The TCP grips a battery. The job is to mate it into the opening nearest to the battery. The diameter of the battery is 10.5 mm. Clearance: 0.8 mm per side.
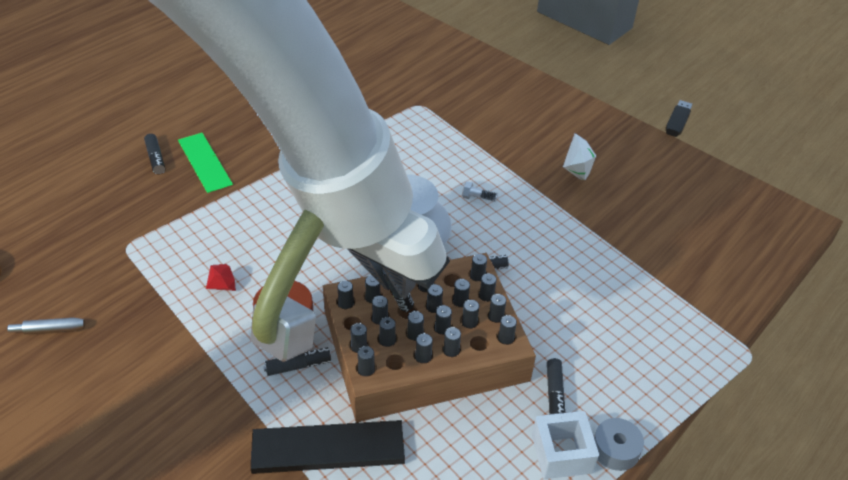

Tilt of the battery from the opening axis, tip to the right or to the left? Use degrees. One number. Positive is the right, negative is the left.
15
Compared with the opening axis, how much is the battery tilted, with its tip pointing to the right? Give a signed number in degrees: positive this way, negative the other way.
15
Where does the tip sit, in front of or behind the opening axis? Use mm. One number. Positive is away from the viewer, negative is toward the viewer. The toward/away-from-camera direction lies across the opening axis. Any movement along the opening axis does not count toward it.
1.8
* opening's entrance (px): [407, 311]
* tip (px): [406, 305]
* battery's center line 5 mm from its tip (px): [404, 301]
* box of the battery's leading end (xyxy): [399, 298, 413, 311]
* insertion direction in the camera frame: [-0.03, 0.70, 0.71]
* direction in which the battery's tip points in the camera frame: [0.23, 0.59, 0.78]
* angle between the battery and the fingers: 0°
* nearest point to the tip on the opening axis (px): [407, 307]
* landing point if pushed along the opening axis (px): [406, 309]
